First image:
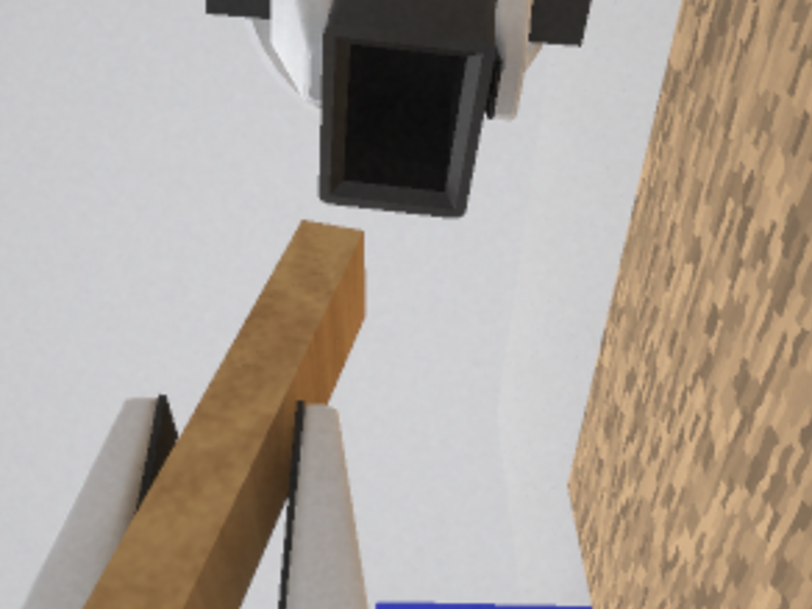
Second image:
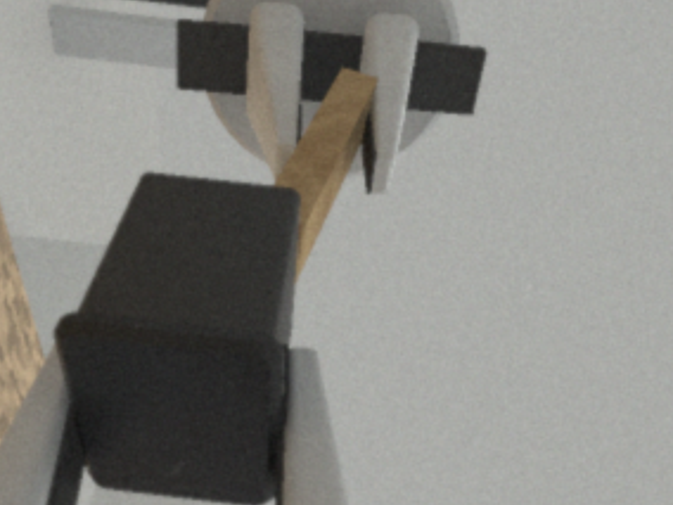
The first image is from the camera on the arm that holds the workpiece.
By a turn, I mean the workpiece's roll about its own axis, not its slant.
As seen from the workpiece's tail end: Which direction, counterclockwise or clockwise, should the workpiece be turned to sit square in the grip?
clockwise
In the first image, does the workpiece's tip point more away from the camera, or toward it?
away
